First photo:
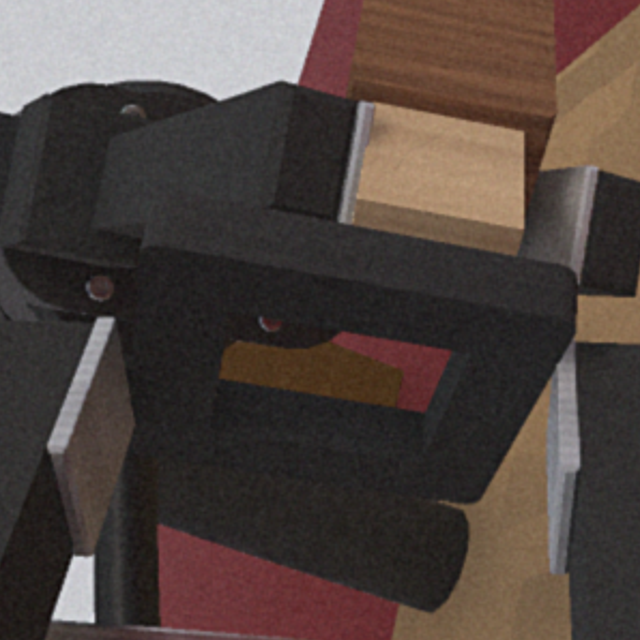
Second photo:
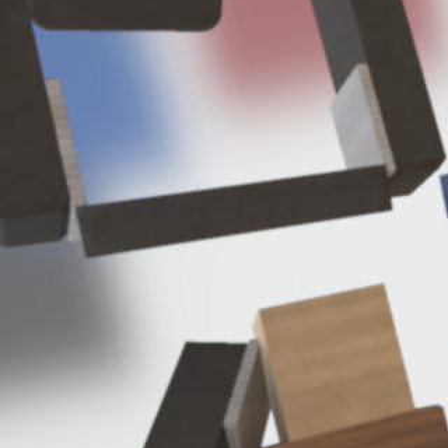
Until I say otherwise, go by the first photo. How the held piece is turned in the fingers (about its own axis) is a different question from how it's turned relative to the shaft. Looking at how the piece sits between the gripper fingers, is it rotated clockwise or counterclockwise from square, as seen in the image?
Clockwise
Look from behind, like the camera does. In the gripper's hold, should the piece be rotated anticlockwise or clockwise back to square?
It should be rotated anticlockwise by 13 degrees.
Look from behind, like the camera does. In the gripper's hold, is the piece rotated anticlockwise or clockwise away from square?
It's rotated clockwise by 13 degrees.
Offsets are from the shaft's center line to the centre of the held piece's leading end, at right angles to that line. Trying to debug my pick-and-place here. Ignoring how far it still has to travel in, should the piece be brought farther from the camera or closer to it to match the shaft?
Farther
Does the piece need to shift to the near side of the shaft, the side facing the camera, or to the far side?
far
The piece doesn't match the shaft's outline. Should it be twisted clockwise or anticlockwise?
anticlockwise
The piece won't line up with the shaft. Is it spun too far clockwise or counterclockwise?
It's spun 2° too far clockwise.
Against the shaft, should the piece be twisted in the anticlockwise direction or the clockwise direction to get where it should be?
anticlockwise
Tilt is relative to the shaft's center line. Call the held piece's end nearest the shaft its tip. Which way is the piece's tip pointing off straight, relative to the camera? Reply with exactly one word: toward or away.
toward
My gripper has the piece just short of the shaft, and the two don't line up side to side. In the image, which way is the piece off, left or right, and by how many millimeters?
Left, 9 mm
